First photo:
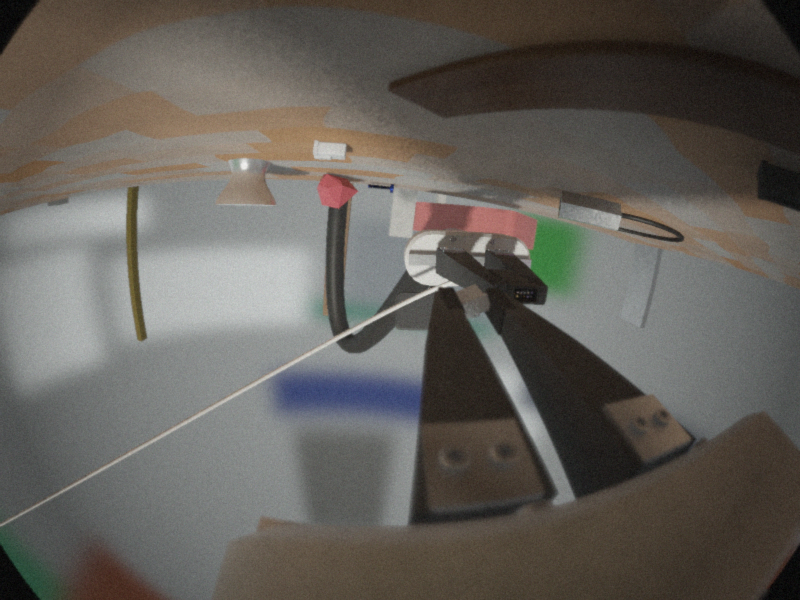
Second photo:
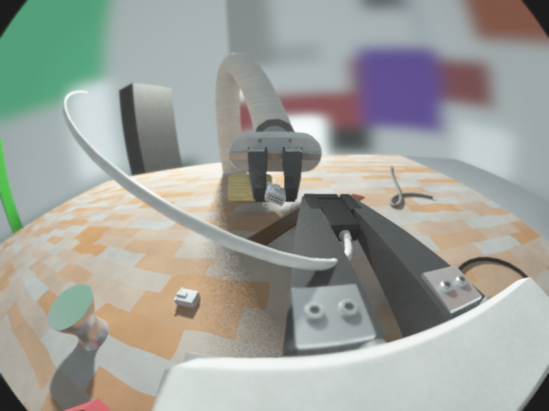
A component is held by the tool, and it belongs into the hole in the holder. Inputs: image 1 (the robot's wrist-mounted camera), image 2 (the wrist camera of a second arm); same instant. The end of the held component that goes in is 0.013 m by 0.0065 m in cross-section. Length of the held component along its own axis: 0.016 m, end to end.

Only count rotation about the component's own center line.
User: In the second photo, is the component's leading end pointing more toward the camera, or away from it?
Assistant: Toward
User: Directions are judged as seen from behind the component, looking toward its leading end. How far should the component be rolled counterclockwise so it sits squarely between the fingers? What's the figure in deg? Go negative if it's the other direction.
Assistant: -23
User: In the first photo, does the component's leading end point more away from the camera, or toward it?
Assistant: Away
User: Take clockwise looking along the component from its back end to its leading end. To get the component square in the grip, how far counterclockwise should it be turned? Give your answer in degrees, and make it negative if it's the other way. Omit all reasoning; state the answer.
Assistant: -23
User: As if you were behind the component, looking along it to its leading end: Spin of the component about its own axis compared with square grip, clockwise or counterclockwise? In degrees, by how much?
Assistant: Counterclockwise, 23°
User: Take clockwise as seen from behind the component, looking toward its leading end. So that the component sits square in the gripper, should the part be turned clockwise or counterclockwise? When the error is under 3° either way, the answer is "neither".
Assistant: Clockwise
